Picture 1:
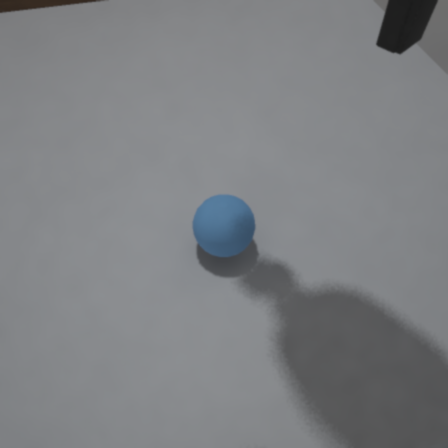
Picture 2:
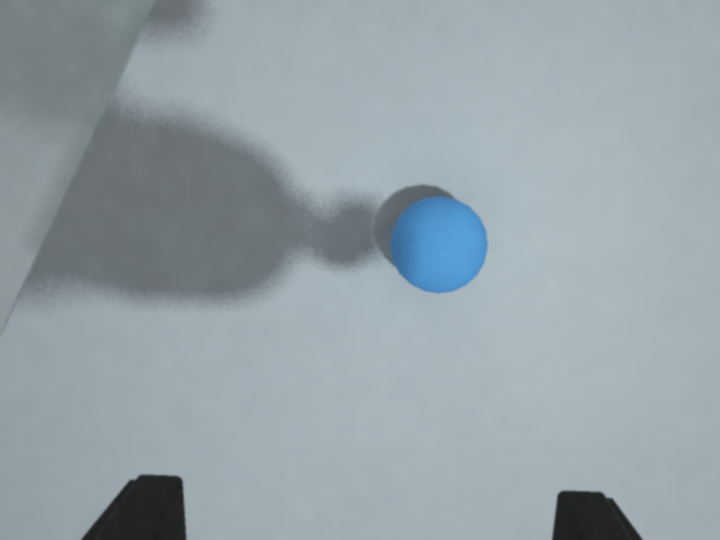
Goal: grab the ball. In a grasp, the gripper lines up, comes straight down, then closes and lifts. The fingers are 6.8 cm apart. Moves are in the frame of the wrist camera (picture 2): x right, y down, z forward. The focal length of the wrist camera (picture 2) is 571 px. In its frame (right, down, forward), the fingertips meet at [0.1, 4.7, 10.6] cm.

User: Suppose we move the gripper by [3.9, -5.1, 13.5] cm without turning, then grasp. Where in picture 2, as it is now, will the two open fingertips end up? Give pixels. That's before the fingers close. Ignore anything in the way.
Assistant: [374, 260] and [536, 264]

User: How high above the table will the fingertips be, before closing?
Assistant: 2.4 cm

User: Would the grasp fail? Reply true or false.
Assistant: false

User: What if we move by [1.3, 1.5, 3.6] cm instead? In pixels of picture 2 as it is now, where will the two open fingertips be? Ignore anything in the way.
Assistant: [279, 515] and [554, 526]
